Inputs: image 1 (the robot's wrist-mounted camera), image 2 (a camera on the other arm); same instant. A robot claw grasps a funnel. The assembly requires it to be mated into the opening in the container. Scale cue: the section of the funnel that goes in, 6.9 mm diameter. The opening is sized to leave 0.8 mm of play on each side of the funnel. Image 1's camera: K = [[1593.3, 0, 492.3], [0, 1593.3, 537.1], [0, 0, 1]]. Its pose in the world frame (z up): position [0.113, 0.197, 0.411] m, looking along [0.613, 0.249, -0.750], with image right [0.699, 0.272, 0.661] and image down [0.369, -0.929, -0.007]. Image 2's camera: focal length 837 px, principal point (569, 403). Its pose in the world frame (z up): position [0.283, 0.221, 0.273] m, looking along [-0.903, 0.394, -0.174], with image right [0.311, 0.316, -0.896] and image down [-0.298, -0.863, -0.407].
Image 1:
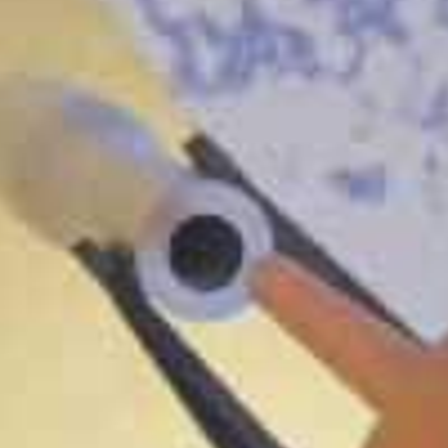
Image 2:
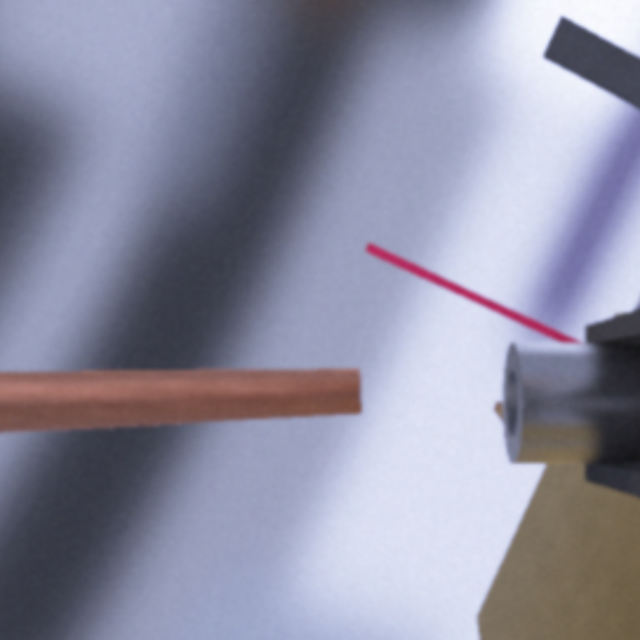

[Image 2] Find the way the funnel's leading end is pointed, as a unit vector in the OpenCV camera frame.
[0.96, -0.04, 0.26]
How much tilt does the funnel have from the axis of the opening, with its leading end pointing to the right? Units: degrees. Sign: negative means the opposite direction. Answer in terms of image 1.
1
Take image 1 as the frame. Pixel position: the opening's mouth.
(206, 253)
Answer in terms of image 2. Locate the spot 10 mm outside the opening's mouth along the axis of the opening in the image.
(431, 403)
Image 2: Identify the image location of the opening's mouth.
(511, 403)
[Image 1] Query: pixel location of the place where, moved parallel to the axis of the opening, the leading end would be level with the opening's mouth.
(218, 247)
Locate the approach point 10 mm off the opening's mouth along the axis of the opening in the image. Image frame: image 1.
(233, 271)
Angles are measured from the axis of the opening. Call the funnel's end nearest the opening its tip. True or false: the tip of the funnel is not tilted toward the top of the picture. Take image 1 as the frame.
False
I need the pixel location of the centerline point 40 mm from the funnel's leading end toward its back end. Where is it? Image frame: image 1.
(428, 403)
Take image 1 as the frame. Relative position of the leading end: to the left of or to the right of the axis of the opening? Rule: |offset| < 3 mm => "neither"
neither
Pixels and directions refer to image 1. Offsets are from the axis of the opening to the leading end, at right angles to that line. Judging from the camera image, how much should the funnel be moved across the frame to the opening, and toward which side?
1 mm toward the left
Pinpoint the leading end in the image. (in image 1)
(271, 280)
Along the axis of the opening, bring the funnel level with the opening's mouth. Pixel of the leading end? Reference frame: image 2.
(512, 391)
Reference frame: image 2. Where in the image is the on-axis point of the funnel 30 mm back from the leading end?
(81, 399)
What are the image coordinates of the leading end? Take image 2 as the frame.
(360, 391)
